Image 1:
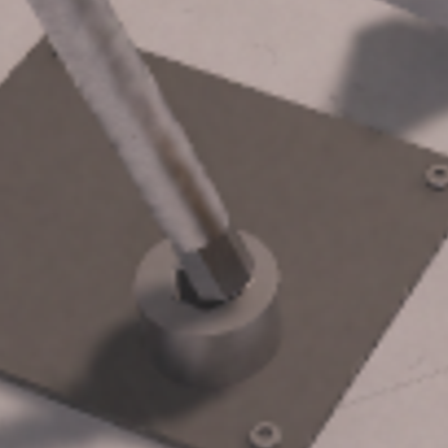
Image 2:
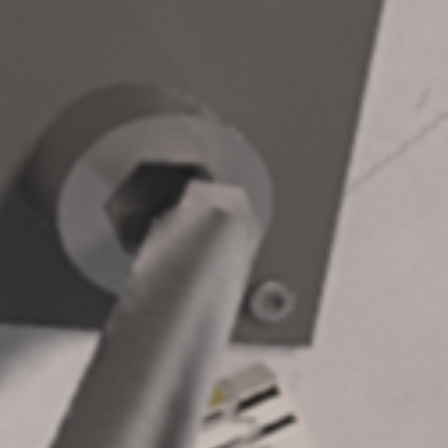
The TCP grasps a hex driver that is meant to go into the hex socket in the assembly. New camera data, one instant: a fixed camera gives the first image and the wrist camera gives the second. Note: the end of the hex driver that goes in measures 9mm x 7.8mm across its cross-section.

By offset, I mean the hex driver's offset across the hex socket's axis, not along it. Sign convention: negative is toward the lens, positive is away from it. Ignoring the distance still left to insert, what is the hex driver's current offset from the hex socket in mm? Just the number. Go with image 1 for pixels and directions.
-2

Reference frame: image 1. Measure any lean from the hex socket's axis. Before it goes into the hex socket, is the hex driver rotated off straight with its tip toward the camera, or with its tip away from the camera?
It's rotated with its tip toward the camera.

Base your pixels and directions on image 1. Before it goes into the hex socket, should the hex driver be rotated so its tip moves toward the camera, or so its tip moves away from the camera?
It should be rotated so its tip moves away from the camera.

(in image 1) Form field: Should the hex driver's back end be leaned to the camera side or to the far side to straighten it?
The back end should be leaned 14° to the camera side.

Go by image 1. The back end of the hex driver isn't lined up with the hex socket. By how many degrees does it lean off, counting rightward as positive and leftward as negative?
-19°

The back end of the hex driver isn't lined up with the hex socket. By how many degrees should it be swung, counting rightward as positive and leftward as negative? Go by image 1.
+19°

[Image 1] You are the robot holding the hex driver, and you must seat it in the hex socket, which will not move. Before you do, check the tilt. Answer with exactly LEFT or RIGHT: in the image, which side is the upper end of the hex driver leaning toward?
LEFT

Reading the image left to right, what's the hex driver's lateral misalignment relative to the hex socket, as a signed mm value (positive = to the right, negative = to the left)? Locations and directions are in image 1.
+3 mm

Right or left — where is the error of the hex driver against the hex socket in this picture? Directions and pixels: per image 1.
Right

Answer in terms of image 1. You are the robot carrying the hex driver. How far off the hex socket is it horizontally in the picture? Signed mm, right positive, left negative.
+3 mm
